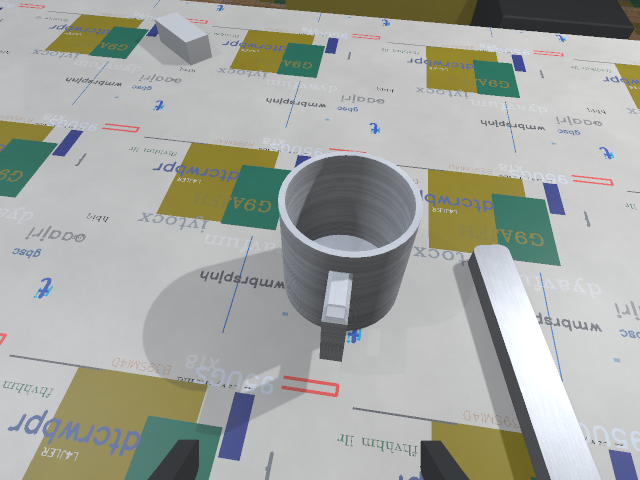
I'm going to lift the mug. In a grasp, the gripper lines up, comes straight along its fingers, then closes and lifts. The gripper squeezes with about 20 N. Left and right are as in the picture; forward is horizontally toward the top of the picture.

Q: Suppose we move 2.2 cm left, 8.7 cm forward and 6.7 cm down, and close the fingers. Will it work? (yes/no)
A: no
